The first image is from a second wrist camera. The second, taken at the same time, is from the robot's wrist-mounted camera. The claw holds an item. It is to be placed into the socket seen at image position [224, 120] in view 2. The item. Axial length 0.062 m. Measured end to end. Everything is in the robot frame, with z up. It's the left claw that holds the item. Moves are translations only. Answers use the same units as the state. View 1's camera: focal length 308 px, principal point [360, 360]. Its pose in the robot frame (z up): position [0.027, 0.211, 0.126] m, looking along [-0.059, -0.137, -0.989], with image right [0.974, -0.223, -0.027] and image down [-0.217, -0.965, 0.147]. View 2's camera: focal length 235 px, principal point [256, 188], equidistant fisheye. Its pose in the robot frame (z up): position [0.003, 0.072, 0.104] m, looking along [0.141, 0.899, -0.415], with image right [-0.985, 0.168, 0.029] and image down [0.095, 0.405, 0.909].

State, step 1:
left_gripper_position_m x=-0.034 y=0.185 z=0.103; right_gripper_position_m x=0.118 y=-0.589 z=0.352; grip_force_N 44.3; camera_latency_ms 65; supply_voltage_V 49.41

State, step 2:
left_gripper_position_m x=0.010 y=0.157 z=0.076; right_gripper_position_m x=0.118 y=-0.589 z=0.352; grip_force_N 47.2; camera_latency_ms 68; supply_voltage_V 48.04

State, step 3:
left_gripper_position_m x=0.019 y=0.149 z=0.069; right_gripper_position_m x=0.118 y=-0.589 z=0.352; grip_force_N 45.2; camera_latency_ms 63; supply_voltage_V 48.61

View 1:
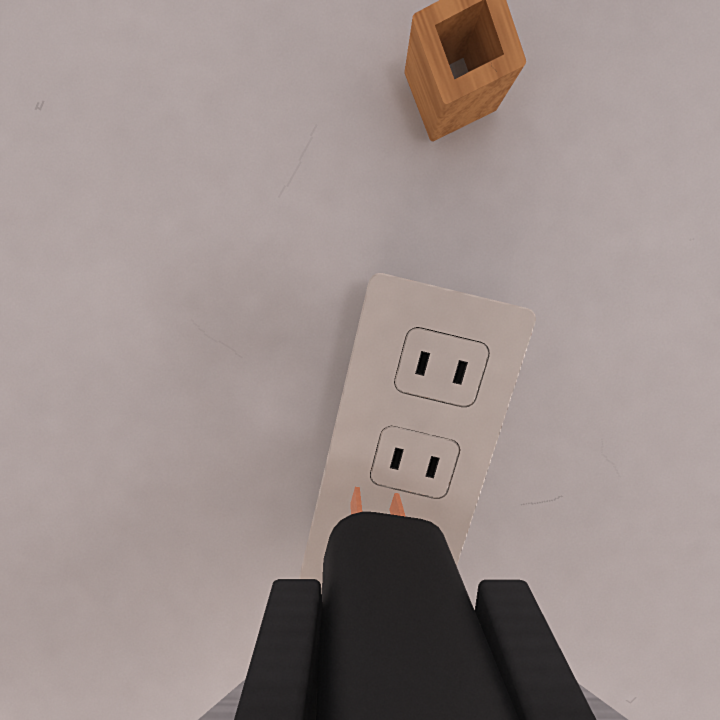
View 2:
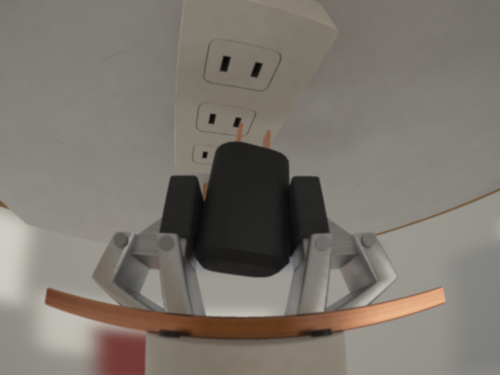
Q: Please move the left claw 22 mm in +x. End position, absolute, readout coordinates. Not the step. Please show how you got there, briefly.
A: Now at x=0.019 y=0.149 z=0.069
Move by x=0.022 y=0.000 z=0.000
x: 0.019 + 0.022 = 0.041
y: 0.149 + 0.000 = 0.149
z: 0.069 + 0.000 = 0.069
=> x=0.041 y=0.149 z=0.069
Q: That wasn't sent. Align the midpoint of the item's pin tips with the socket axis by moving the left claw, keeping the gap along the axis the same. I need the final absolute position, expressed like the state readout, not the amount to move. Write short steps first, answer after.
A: Now at x=0.019 y=0.149 z=0.069
Move by x=0.015 y=0.003 z=0.000
x: 0.019 + 0.015 = 0.034
y: 0.149 + 0.003 = 0.152
z: 0.069 + 0.000 = 0.069
=> x=0.034 y=0.152 z=0.069
